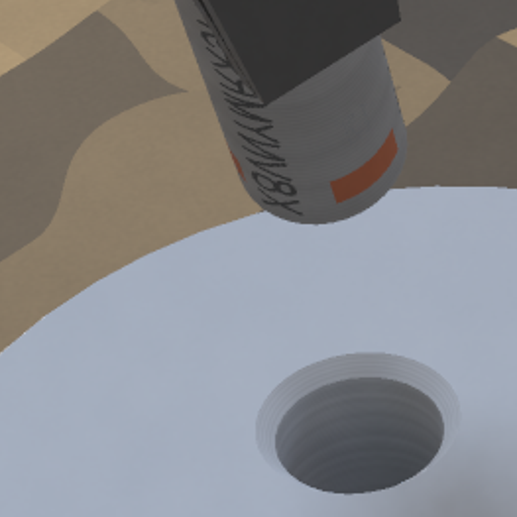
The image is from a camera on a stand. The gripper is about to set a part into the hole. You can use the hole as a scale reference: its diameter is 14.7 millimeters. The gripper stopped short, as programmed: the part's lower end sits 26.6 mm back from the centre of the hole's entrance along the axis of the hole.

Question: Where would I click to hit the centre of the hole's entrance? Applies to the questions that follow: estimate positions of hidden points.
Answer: [358, 421]
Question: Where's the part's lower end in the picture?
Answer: [322, 151]
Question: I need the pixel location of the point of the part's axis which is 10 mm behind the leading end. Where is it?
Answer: [302, 89]
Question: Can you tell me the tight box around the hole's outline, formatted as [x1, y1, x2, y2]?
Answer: [273, 364, 442, 480]
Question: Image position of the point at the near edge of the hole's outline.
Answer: [365, 479]
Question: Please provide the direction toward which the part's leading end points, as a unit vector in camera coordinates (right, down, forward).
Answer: [0.07, 0.51, 0.86]
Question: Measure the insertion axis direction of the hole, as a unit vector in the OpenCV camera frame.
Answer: [0.04, 0.79, 0.61]
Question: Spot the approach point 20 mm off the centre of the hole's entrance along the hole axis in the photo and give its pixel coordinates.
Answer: [335, 244]
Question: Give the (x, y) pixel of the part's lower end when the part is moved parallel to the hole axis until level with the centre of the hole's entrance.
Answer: [352, 388]
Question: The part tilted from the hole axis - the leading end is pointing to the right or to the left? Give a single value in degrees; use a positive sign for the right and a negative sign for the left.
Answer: +5
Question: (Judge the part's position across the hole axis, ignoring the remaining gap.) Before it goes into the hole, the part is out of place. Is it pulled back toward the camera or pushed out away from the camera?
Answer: Pushed out
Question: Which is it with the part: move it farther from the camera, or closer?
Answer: Move it closer to the camera, 4.3 mm.
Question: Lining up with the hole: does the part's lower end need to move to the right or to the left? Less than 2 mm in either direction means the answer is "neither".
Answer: neither
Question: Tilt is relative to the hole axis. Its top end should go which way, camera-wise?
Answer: Away from the camera.
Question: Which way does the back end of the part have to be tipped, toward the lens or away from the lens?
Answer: Away from the lens
